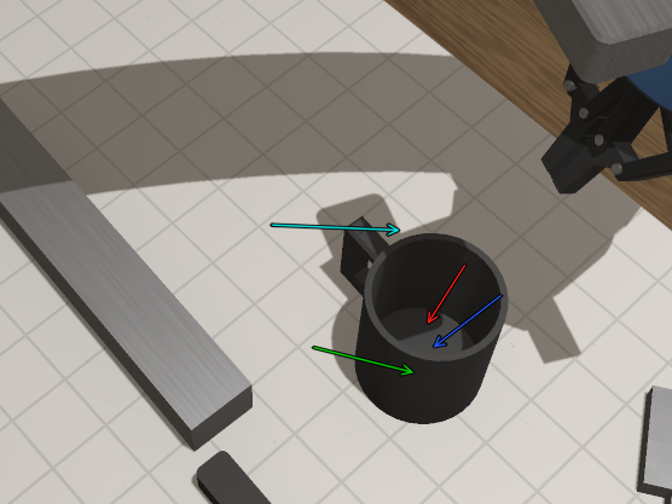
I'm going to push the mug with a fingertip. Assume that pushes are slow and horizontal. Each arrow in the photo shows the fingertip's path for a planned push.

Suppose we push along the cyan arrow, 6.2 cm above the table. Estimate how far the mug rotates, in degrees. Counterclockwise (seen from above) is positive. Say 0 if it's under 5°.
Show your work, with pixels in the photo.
The push goes from (271, 225) to (397, 230).
In the photo, it goes mostly right.
The center of mass is at (418, 327). Projected to the push's height, it's at (423, 304).
The push's line passes above the center of mass.
Pushing right, above the center of mass, turns it clockwise.
Answer: -33
